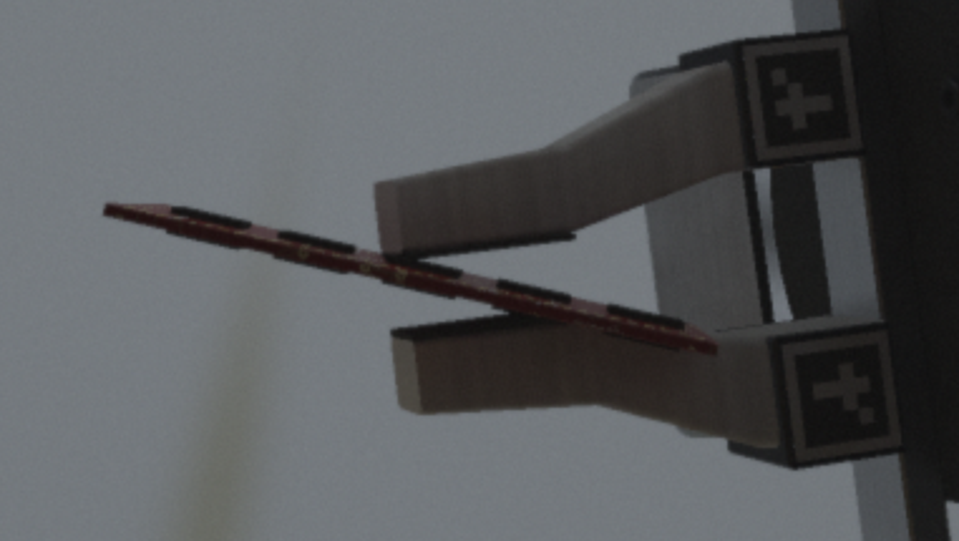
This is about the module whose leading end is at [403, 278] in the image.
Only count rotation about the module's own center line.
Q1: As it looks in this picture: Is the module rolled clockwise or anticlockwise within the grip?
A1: Clockwise
